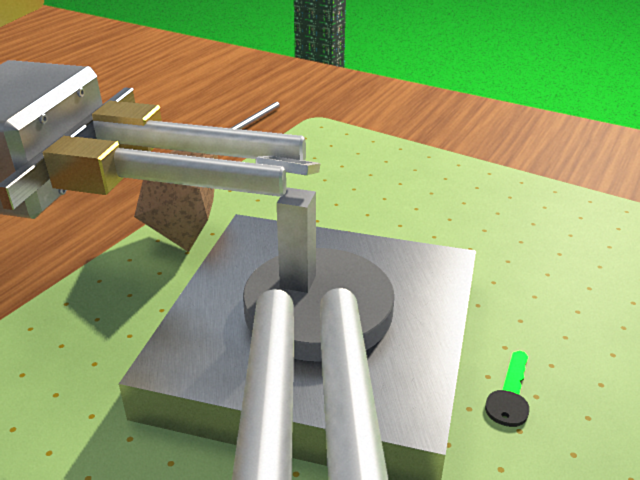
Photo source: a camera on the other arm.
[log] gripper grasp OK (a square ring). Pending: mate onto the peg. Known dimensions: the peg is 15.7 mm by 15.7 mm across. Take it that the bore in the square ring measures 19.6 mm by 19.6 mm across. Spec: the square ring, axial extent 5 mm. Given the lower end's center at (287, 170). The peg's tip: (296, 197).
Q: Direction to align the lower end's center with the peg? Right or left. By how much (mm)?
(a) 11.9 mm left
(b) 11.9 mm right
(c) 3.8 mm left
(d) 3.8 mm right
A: d
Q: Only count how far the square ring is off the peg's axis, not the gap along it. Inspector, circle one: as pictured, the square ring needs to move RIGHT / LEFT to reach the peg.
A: Right
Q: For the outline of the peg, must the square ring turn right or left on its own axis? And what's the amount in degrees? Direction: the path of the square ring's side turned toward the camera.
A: 0°
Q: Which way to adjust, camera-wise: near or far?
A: Near.
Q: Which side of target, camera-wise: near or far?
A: Far.
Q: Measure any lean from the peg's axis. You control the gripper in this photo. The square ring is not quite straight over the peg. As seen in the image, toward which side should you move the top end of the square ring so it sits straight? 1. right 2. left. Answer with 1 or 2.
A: 2
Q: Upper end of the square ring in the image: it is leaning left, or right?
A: right
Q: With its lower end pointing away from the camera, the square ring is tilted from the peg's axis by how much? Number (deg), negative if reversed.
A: -24
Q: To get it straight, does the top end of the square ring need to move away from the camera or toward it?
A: Toward
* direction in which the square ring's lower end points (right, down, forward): [-0.14, 0.97, 0.18]
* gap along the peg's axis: 14.2 mm
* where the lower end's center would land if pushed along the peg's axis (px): (288, 195)
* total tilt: 25°
